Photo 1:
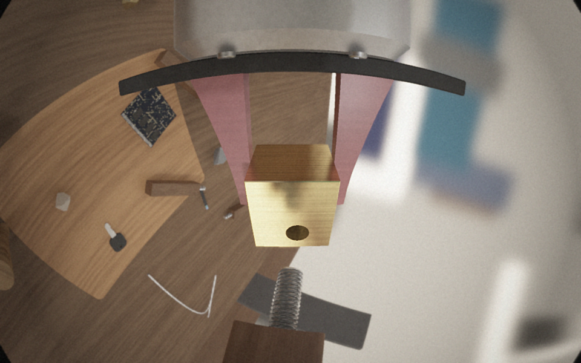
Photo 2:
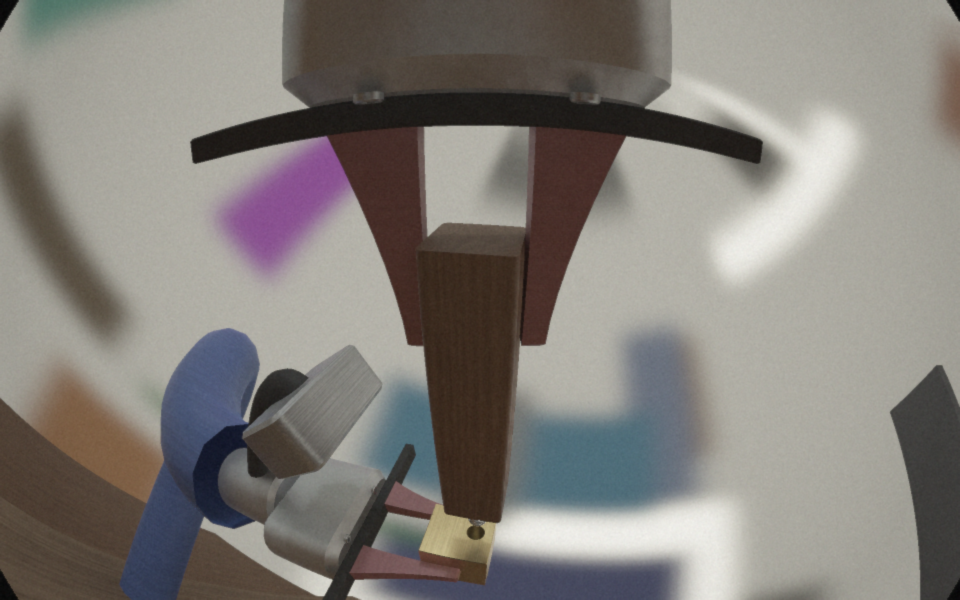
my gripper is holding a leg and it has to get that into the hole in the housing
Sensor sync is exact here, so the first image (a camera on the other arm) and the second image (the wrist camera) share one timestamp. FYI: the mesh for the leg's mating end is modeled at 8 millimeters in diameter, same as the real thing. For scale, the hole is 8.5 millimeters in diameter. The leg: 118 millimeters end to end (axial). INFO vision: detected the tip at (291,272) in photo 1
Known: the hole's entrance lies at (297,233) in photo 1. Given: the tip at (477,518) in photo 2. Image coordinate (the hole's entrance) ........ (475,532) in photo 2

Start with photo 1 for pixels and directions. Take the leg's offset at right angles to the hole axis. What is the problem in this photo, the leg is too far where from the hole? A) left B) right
A
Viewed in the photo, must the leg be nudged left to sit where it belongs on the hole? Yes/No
No
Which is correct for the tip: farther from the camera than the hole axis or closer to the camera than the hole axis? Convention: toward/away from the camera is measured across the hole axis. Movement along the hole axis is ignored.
farther
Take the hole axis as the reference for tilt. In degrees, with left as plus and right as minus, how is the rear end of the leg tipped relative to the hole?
+8°
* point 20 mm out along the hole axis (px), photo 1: (298,282)
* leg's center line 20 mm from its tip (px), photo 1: (280,333)
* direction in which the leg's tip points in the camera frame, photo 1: [0.13, -0.56, 0.81]
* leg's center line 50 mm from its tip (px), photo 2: (476,452)
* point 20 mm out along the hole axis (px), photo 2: (476,509)
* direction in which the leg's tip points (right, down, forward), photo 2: [-0.01, 0.88, 0.47]
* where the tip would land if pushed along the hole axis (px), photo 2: (476,536)
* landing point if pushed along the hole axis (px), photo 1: (291,235)
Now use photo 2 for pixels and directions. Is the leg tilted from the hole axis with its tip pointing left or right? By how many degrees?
right, 1°
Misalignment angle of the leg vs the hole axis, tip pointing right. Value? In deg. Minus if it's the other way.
1
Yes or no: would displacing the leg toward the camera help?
No
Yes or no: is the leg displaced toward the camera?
Yes
